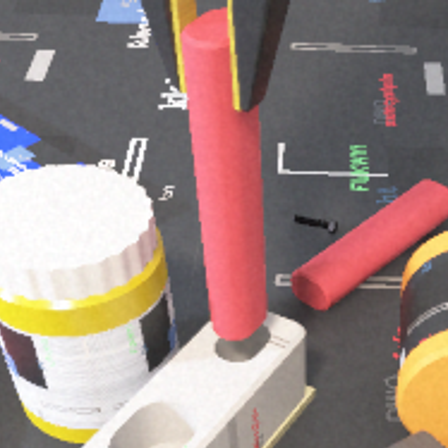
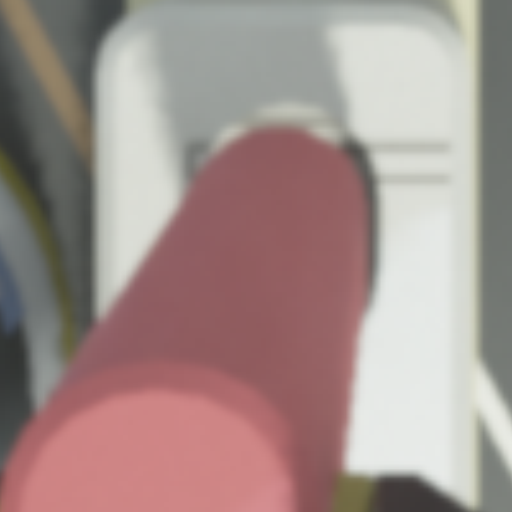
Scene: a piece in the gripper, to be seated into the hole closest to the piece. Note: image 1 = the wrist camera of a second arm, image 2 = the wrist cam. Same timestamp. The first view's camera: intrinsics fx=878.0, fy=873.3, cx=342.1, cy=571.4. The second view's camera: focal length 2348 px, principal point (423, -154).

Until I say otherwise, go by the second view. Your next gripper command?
It's lined up and straight, so guide it straight in.
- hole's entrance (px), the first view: (242, 341)
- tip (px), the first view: (240, 322)
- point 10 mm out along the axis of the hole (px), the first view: (241, 319)
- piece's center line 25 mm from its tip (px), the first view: (235, 263)
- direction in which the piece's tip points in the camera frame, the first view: [-0.04, 0.58, 0.82]
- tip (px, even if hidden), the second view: (279, 251)
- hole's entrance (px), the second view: (289, 234)
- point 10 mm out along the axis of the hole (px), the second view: (283, 252)
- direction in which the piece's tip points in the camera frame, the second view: [0.00, 0.00, 1.00]
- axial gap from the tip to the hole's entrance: 8.7 mm
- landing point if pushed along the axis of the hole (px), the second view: (284, 235)
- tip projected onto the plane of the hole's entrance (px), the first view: (241, 341)
